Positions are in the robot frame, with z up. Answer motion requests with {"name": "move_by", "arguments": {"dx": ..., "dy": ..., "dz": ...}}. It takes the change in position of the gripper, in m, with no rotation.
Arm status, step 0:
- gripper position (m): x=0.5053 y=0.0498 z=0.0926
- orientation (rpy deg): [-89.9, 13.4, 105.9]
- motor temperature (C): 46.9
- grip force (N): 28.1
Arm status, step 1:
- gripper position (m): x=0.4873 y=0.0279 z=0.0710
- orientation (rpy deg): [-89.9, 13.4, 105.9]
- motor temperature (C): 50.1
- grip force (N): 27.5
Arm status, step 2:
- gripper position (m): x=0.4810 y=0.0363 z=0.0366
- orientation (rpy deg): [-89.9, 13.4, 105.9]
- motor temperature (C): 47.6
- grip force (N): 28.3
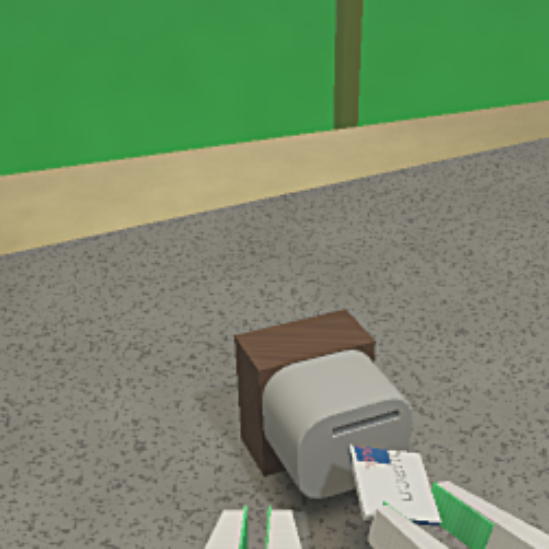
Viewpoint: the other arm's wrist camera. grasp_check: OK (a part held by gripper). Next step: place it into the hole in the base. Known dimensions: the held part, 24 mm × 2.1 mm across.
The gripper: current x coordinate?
0.4810

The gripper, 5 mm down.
{"name": "move_by", "arguments": {"dx": 0.0000, "dy": 0.0000, "dz": -0.0050}}
